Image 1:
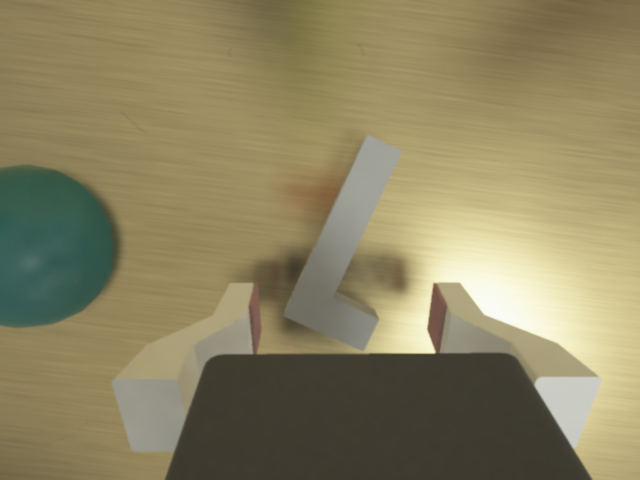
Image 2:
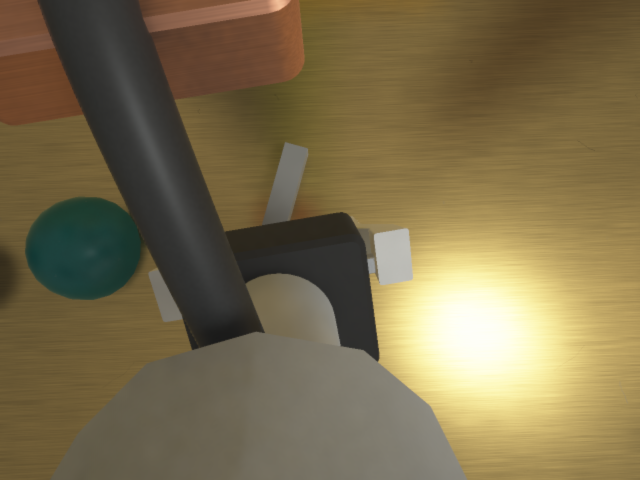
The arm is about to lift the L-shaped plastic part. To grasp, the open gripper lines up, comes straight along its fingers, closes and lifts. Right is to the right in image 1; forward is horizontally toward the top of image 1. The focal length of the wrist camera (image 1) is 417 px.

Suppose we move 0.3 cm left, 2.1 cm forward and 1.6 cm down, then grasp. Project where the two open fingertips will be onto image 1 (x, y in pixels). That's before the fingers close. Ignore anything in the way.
(256, 249) and (412, 248)

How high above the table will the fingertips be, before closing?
1.0 cm

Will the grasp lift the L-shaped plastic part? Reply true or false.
true
